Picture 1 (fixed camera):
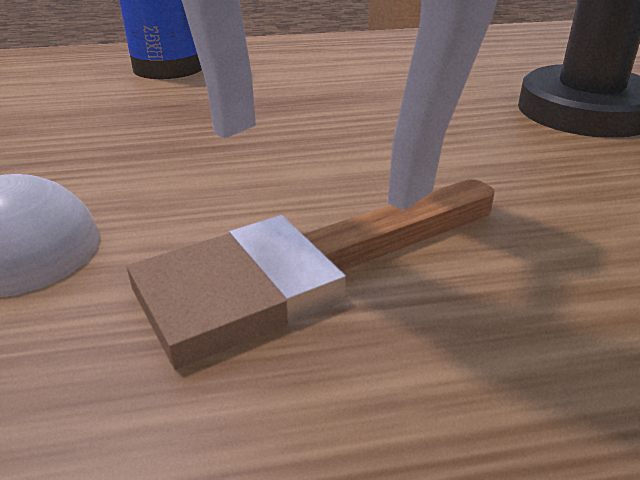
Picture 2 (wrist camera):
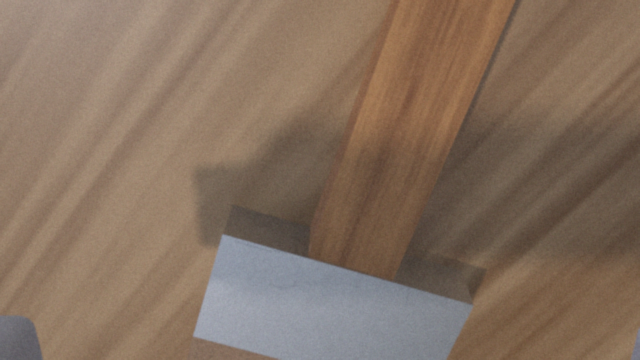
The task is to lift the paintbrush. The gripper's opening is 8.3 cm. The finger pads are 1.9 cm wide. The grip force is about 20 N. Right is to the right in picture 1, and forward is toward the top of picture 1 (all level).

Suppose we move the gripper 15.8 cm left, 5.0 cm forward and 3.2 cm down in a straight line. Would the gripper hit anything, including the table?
Yes.
